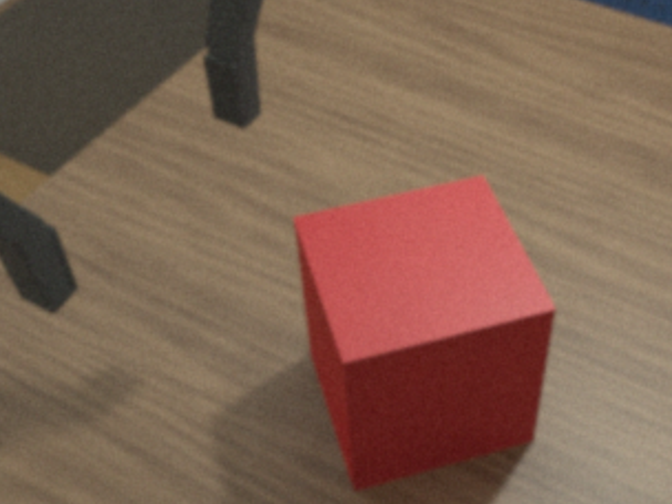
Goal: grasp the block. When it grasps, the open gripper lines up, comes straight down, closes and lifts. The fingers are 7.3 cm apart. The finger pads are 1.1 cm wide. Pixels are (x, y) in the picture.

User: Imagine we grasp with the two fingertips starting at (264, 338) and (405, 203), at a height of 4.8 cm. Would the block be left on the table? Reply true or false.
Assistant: true
